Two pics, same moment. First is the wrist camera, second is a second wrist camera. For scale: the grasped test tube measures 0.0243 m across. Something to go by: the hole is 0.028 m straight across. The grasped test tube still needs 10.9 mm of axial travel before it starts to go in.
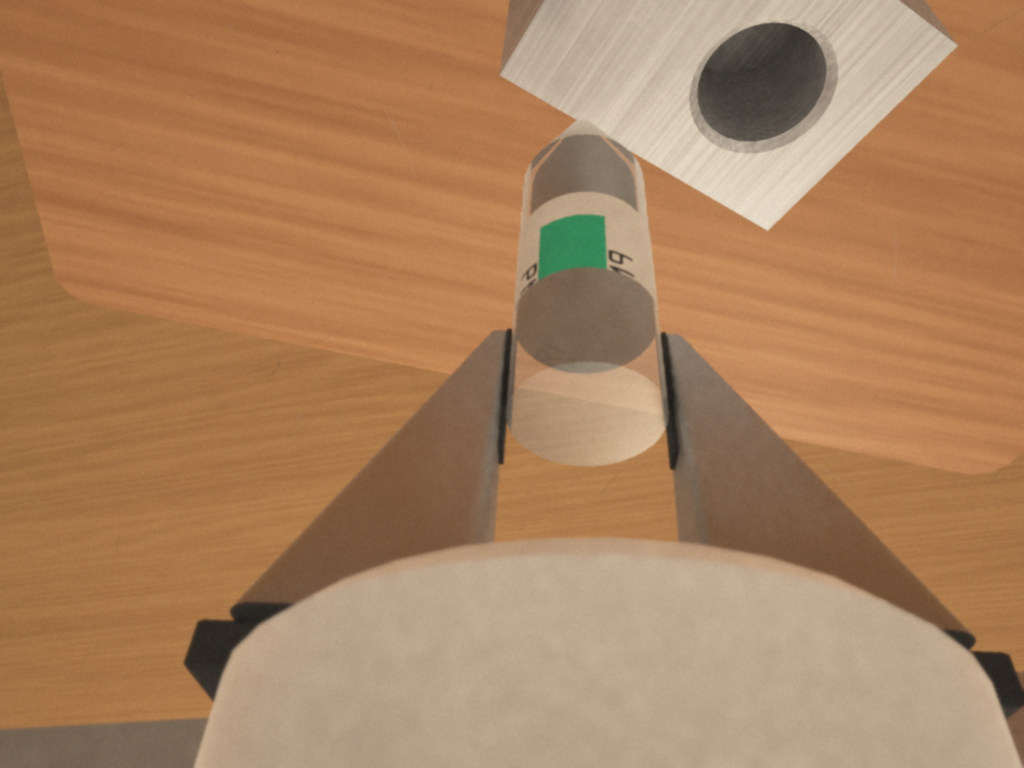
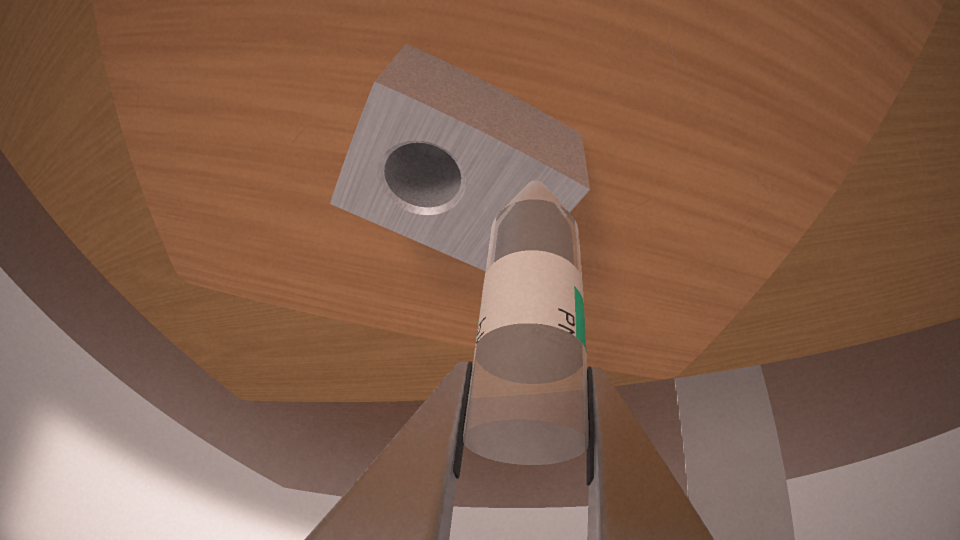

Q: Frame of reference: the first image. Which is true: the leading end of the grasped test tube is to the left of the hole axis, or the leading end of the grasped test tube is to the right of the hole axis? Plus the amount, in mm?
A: left, 39.6 mm
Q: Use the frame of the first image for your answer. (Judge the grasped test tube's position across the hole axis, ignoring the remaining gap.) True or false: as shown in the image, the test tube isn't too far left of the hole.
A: False
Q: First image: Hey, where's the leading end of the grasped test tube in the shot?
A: (582, 132)
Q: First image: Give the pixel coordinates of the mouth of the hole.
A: (762, 89)
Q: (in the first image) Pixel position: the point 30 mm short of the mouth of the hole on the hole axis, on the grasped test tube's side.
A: (787, 163)
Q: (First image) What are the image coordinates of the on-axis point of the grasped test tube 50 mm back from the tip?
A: (584, 279)
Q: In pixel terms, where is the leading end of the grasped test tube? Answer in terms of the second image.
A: (535, 188)
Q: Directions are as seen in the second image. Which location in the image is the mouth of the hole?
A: (421, 179)
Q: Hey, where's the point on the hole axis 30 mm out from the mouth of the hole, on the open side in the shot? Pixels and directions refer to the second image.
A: (400, 236)
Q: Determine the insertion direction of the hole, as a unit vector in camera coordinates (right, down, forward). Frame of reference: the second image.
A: [0.11, -0.73, 0.67]
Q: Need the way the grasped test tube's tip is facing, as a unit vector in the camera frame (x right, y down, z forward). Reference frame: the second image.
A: [0.11, -0.73, 0.67]
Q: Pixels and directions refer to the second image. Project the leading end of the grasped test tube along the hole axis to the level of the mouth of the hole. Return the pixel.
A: (536, 169)
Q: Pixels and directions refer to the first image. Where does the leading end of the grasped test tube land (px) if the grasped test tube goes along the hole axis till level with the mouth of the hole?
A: (581, 107)
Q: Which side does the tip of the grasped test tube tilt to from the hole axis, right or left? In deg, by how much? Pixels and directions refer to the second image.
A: 0.0 deg
